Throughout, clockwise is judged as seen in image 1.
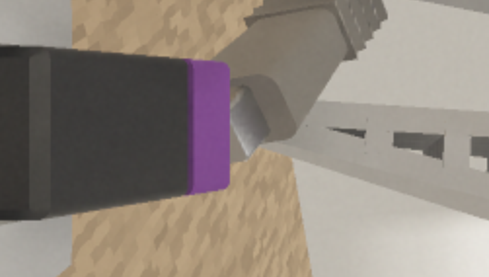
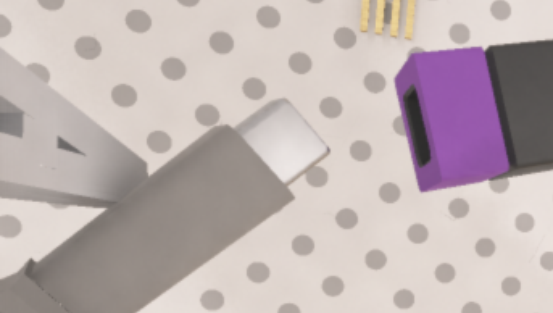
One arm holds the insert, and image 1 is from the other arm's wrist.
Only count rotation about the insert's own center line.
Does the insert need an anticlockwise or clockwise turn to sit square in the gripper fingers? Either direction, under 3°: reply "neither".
Clockwise
